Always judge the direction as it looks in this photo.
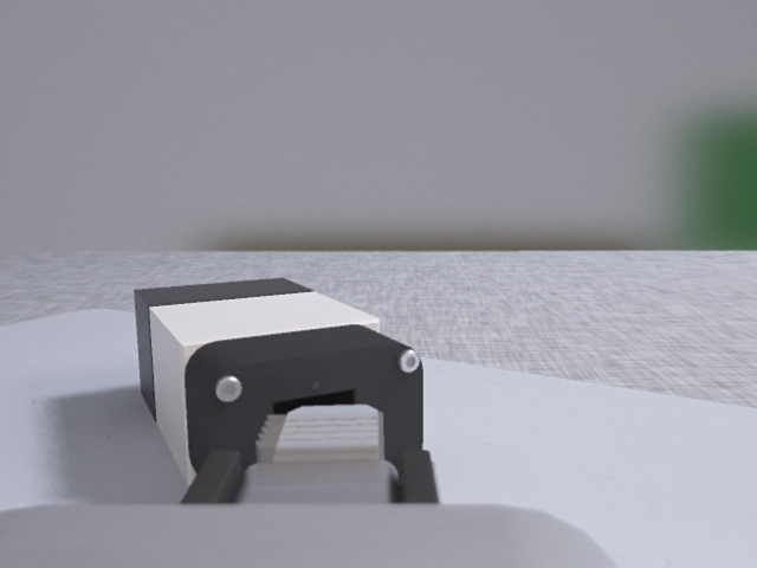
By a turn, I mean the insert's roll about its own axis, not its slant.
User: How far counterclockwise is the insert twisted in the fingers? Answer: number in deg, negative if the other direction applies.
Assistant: +2

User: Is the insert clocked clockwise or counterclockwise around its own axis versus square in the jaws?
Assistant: counterclockwise
